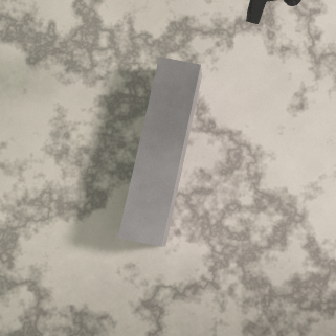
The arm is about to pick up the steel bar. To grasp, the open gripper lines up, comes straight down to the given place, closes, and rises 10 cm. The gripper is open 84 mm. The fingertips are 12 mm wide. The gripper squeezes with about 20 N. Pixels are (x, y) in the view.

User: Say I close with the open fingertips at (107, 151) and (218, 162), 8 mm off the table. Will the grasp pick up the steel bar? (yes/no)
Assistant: yes
